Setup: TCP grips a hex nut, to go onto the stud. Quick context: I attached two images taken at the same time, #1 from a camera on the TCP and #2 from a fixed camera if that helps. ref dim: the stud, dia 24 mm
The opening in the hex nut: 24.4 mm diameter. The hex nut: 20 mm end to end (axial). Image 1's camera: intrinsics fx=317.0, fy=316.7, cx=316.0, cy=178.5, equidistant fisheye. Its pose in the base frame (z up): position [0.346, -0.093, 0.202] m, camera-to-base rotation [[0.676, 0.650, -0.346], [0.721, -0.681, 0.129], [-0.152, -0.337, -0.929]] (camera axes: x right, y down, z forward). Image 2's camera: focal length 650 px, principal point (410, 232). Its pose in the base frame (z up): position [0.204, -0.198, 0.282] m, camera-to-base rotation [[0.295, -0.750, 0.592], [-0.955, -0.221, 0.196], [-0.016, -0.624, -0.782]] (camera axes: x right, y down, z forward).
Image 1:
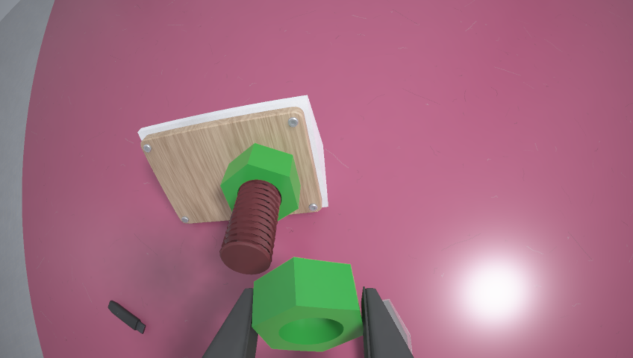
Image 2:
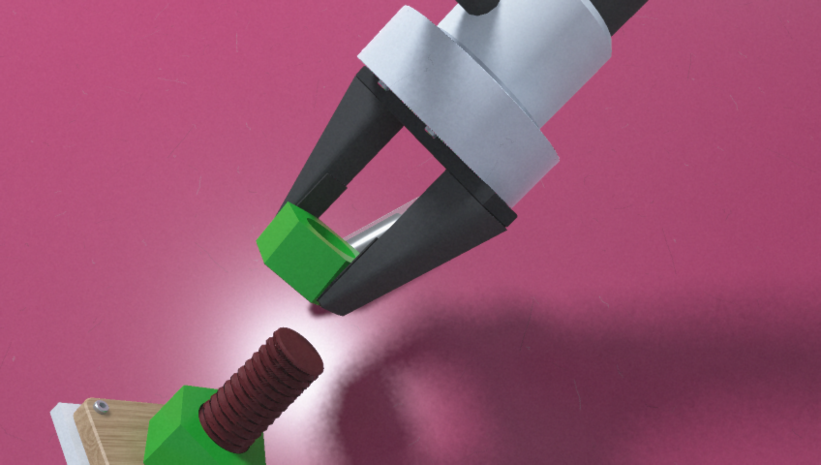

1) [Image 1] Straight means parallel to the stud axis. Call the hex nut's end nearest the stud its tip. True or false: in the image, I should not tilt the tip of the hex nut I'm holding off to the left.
True
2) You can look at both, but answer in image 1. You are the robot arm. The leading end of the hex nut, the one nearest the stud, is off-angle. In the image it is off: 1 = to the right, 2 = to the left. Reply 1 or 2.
2
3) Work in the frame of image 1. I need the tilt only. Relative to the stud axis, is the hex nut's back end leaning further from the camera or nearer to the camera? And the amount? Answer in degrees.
nearer, 1°
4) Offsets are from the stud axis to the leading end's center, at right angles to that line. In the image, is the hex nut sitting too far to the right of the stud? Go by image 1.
Yes
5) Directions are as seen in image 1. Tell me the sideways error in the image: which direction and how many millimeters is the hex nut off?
Right, 28 mm
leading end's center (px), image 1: (307, 287)
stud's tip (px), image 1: (244, 260)
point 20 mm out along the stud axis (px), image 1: (236, 298)
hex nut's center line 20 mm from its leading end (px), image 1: (311, 331)
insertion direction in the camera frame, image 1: [0.02, -0.61, 0.79]
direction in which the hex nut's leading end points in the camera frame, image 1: [-0.08, -0.61, 0.79]
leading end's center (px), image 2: (298, 277)
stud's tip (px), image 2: (301, 349)
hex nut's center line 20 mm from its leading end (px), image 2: (330, 238)
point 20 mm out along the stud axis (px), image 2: (339, 311)
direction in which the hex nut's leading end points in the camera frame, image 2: [-0.64, 0.77, 0.06]
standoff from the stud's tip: 12 mm
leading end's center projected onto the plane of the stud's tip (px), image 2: (277, 299)
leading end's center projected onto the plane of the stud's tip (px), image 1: (308, 264)
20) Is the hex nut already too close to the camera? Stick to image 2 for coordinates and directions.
No
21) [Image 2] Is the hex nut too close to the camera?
No.
